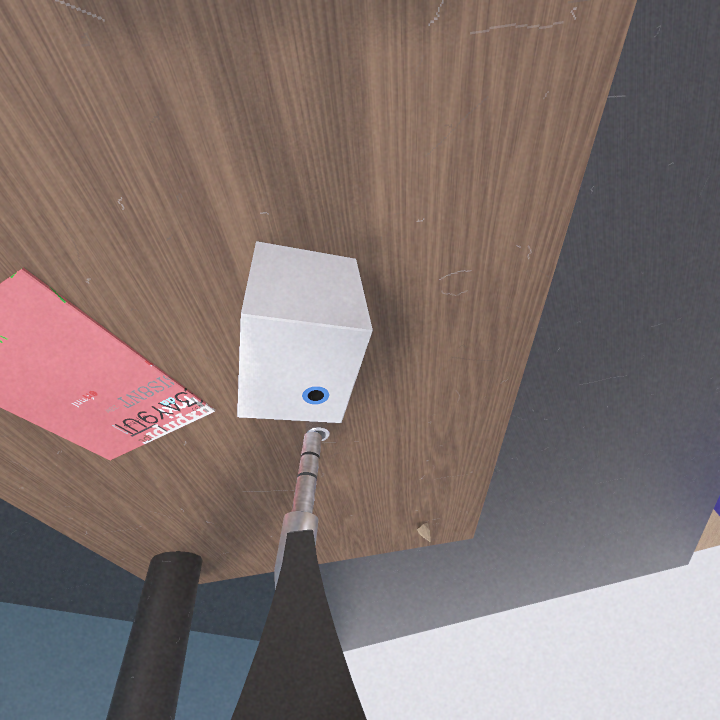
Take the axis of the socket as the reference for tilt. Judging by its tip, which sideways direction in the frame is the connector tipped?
Right
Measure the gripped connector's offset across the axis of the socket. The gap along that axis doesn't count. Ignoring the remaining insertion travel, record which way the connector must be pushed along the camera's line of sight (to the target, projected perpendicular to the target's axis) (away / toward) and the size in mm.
Away, 3.5 mm
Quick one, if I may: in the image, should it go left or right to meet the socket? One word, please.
right
